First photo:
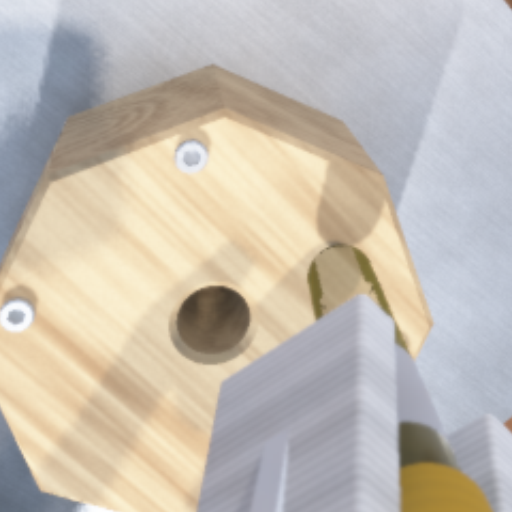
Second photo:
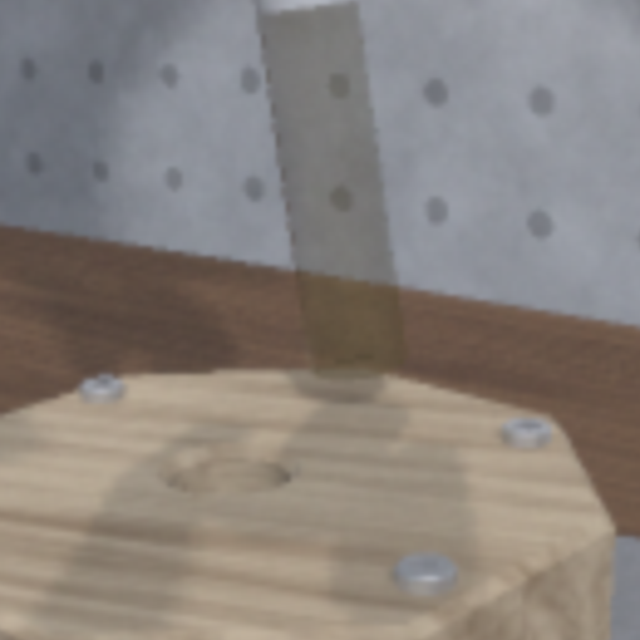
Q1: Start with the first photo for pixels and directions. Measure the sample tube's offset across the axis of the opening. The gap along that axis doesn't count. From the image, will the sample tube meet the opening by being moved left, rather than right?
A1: Yes
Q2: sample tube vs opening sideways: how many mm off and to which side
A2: 23.5 mm, right
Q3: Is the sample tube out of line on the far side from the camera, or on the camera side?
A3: On the camera side, 4.1 mm.
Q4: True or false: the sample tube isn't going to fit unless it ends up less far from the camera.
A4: False
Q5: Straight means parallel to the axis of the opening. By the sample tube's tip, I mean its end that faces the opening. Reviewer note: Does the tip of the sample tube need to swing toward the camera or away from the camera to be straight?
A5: The tip needs to swing 7° toward the camera.
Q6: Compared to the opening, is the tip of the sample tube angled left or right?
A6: Right.
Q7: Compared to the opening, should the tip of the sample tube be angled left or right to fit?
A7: Left.
